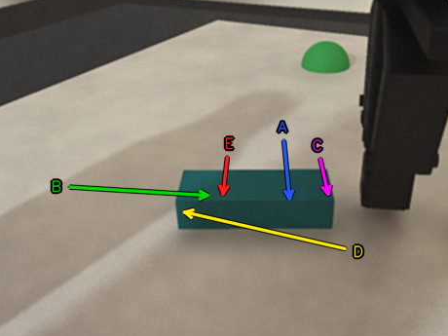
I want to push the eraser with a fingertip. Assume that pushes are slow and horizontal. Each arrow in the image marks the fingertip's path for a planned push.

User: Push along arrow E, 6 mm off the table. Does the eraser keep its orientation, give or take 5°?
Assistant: No.
